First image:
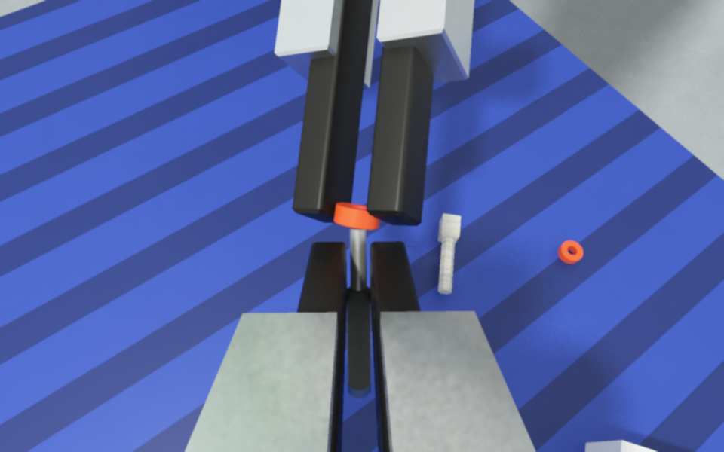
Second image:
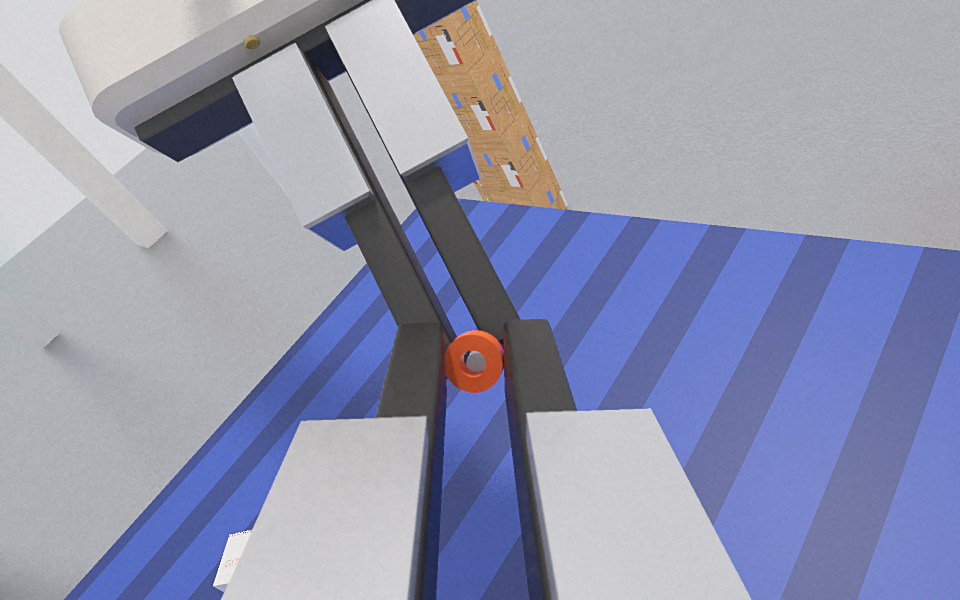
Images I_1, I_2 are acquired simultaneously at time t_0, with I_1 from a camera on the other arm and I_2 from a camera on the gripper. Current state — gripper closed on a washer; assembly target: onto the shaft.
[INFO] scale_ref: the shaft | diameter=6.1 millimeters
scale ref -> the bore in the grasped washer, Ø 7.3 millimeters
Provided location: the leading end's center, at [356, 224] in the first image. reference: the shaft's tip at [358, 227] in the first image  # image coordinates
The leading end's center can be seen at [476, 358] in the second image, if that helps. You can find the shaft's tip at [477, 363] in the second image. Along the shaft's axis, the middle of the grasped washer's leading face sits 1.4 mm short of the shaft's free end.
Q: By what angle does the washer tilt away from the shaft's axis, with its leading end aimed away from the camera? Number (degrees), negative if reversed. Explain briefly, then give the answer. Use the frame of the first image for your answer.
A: If it were straight, the washer would be seen about 78° from end-on
It's seen about 81° from end-on
Its rear end leans 81 - 78 = 3° away from the camera, so its leading end points toward the camera
Final answer: -3
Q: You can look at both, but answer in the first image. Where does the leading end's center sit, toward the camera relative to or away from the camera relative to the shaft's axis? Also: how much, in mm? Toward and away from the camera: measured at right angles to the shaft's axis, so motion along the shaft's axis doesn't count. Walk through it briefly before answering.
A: Leading end at [356, 224], shaft at [358, 227]
Gap along the axis ≈ 1.4 mm
Pushed straight on, it lands at [356, 228]
Its miss has a component of 0.8 px toward the camera
Scale that way ≈ 0.59 px/mm
Offset = 0.8 / 0.59 = 1.4 mm
Final answer: toward, 1.4 mm
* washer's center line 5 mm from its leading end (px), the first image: [358, 210]
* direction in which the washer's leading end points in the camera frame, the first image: [-0.15, 0.97, 0.16]
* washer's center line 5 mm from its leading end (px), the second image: [473, 362]
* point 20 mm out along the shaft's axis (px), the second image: [473, 373]
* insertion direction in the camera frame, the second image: [0.04, -0.02, 1.00]
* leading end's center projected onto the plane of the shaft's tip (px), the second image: [476, 358]
